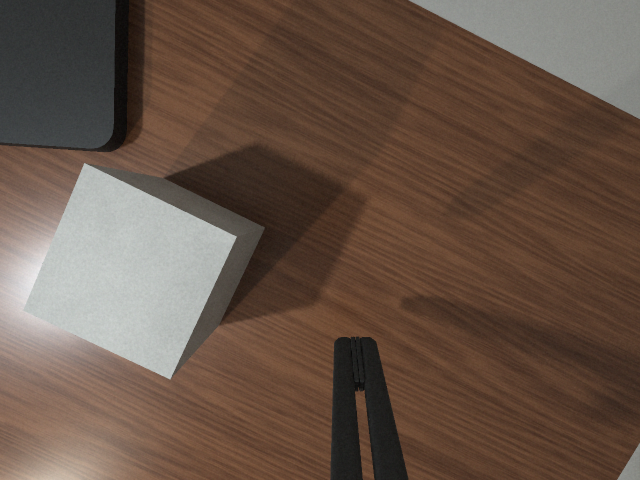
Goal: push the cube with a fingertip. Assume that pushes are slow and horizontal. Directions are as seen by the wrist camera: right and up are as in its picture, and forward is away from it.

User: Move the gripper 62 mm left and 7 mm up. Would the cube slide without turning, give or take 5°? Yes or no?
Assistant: No
